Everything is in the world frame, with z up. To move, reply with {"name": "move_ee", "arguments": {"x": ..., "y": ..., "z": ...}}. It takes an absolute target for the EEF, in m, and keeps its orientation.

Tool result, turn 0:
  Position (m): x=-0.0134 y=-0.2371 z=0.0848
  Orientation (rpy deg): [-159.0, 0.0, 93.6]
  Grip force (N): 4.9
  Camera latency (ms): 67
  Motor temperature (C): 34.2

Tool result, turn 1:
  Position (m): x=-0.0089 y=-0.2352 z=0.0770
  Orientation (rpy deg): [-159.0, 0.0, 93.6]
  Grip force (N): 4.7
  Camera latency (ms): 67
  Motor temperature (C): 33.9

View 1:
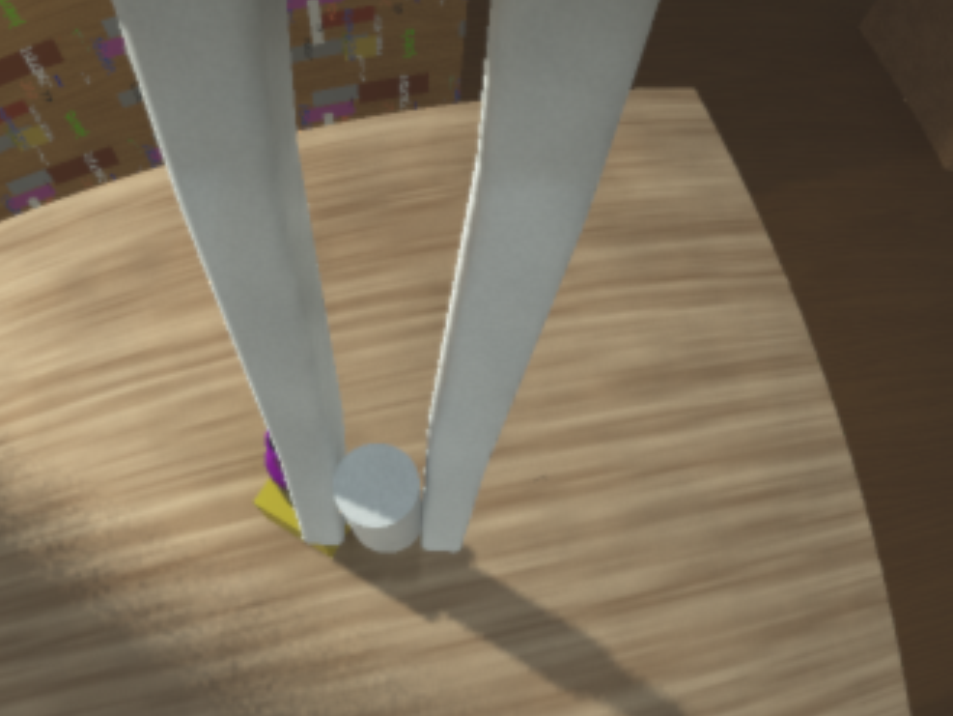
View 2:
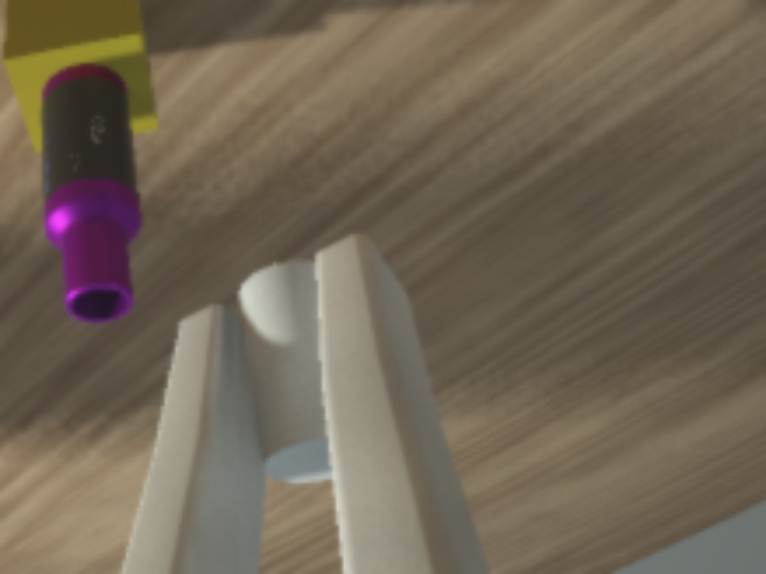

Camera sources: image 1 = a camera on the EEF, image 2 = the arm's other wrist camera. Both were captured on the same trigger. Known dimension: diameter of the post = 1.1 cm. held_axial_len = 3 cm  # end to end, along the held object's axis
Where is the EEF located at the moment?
x=-0.0089 y=-0.2352 z=0.0770

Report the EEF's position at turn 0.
x=-0.0134 y=-0.2371 z=0.0848

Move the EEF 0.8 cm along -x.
{"name": "move_ee", "arguments": {"x": -0.0169, "y": -0.2352, "z": 0.0770}}
